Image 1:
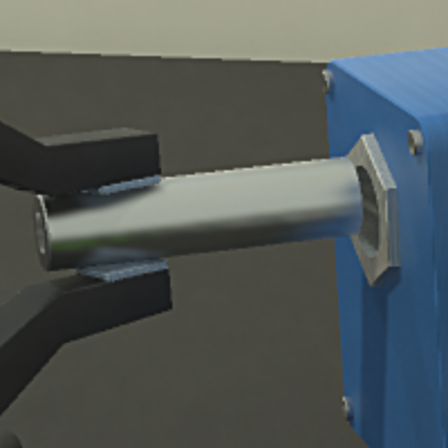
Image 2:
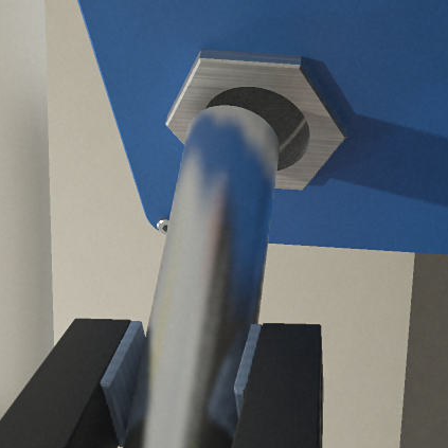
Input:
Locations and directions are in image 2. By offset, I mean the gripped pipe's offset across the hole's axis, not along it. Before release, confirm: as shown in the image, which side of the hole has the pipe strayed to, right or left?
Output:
Left
